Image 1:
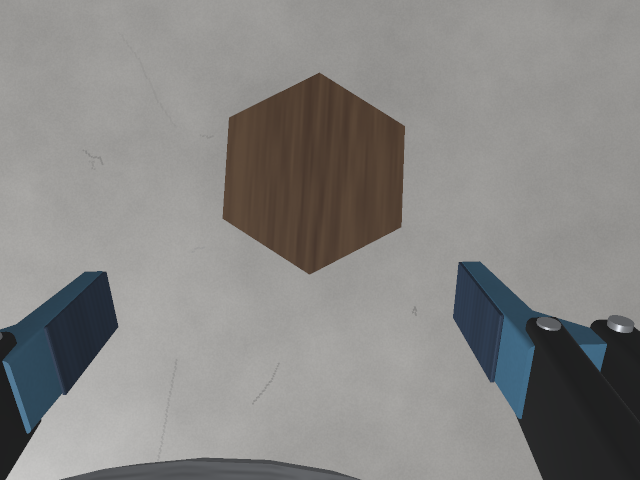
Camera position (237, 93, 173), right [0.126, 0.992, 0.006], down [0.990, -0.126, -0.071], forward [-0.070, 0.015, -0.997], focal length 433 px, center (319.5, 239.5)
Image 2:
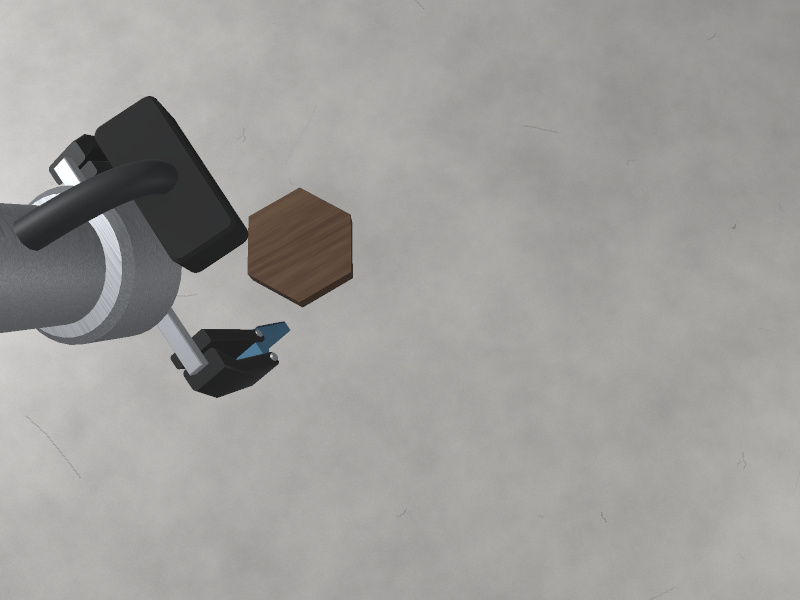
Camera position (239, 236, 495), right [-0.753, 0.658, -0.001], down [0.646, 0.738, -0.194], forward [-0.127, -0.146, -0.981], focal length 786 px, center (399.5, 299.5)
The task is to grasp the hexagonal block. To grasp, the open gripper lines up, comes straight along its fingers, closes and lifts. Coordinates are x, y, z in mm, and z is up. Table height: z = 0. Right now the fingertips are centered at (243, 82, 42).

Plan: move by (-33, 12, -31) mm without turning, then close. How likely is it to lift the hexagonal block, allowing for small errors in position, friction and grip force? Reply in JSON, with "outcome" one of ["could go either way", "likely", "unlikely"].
{"outcome": "likely"}

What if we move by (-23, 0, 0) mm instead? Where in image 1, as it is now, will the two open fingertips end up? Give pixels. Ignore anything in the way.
(105, 223) and (444, 214)

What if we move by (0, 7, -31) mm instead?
(170, 291) and (447, 284)

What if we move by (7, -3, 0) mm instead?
(106, 324) and (450, 314)
